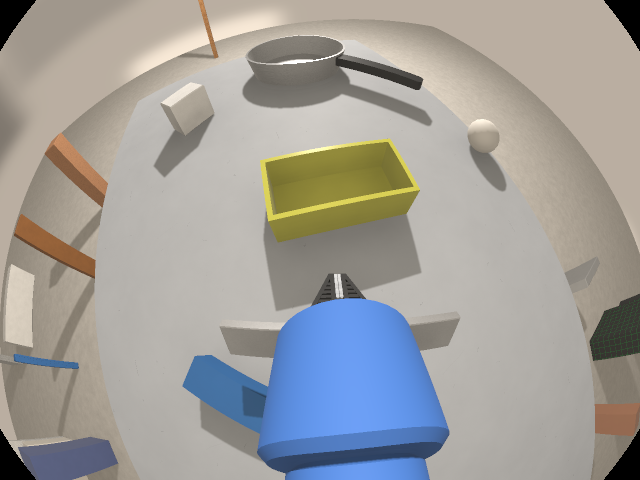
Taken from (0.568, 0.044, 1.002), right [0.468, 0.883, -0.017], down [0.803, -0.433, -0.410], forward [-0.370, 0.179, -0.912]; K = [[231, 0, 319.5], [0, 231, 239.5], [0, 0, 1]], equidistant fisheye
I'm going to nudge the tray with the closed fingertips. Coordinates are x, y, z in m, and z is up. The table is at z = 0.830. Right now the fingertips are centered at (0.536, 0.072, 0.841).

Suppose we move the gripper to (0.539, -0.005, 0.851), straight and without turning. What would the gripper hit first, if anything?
Nothing

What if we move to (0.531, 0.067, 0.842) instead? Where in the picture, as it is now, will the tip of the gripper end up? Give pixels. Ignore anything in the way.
(327, 275)

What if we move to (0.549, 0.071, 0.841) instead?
(344, 294)
